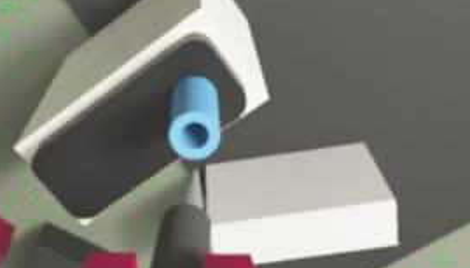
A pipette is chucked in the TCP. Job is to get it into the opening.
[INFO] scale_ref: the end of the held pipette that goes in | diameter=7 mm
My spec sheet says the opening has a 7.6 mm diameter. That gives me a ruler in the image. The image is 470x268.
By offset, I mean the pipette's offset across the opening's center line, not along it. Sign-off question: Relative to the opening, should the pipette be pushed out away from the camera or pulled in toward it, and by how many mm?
Out away from the camera, 2.9 mm

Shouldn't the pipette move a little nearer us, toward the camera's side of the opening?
No

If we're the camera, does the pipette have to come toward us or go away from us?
away from us

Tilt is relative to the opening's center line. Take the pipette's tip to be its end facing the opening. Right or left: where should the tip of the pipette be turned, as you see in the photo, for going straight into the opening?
left

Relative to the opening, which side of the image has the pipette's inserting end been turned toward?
Right

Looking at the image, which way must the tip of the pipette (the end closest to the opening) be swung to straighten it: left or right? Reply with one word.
left
